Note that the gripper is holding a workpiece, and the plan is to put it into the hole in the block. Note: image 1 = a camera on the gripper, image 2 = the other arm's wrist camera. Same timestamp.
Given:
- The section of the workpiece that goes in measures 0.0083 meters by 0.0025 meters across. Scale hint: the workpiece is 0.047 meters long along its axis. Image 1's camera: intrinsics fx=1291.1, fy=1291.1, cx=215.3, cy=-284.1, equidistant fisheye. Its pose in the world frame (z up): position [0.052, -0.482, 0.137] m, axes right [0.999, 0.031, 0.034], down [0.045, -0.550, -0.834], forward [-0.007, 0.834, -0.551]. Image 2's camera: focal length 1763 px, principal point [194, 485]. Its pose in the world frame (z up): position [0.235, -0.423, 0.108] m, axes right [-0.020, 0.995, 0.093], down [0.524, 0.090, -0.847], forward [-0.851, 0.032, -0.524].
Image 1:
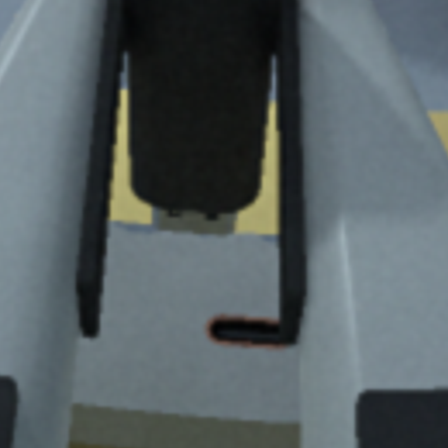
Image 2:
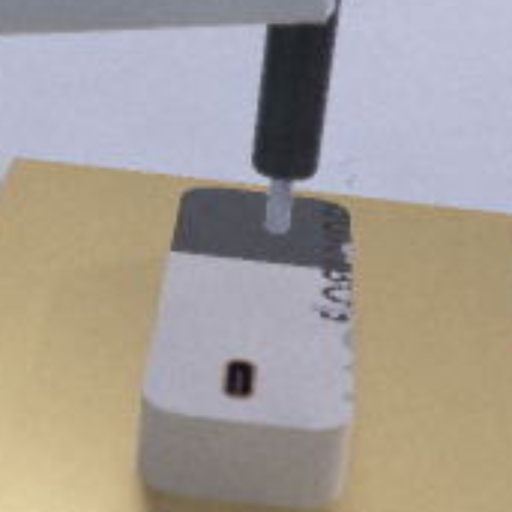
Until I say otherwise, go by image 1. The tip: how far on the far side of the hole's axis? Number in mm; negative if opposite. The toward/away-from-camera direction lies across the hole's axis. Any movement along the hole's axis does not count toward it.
2.2
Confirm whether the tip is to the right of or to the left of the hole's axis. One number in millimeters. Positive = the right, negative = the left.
-6.5
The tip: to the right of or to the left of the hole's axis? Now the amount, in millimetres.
6.5 mm left
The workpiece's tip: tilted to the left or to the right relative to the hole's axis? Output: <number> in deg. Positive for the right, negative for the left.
0
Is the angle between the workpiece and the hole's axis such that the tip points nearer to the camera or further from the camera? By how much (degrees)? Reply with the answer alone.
0 degrees
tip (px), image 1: [193, 224]
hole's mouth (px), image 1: [250, 332]
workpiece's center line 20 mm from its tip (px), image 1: [198, 95]
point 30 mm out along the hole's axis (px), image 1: [268, 169]
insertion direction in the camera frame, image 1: [-0.03, 0.83, 0.55]
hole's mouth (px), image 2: [239, 379]
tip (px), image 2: [276, 219]
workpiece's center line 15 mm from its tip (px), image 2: [293, 90]
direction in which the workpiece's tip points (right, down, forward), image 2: [-0.09, 0.85, 0.52]
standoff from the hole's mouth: 17.1 mm
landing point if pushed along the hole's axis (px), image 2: [259, 354]
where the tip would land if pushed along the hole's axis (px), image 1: [190, 310]
